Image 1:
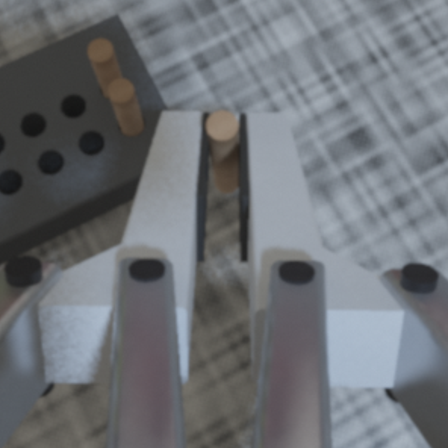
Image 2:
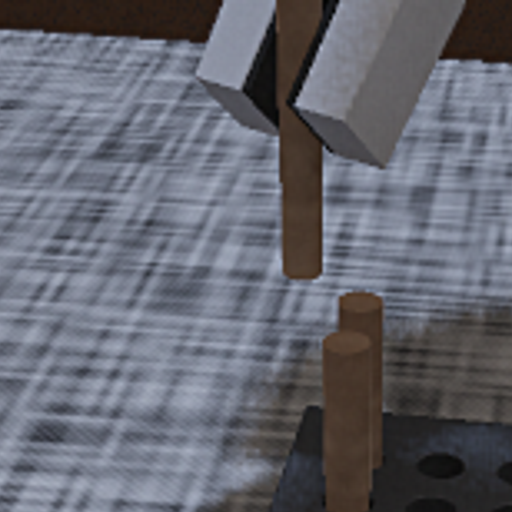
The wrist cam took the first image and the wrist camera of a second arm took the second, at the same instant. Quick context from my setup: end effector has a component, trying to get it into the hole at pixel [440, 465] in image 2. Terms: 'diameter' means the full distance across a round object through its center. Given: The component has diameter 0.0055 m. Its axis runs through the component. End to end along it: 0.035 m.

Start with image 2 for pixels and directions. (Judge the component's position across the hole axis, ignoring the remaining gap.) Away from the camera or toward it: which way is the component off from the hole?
away

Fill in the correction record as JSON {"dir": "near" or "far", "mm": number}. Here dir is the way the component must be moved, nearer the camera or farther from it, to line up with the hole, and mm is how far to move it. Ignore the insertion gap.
{"dir": "near", "mm": 29.0}

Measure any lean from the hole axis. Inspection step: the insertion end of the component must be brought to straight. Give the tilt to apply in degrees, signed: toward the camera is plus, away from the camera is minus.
2°

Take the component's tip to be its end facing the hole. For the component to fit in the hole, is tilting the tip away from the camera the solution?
No

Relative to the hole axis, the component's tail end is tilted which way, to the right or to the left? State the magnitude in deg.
1 degree right
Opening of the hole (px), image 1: (91, 142)
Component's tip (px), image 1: (227, 181)
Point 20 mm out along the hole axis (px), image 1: (76, 113)
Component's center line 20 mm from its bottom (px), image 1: (224, 152)
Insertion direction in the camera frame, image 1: [-0.01, 0.30, 0.95]
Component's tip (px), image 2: (302, 271)
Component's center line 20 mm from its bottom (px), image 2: (300, 121)
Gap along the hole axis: 12.4 mm
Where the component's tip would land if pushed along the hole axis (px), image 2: (304, 355)
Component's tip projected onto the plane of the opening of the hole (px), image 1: (226, 195)
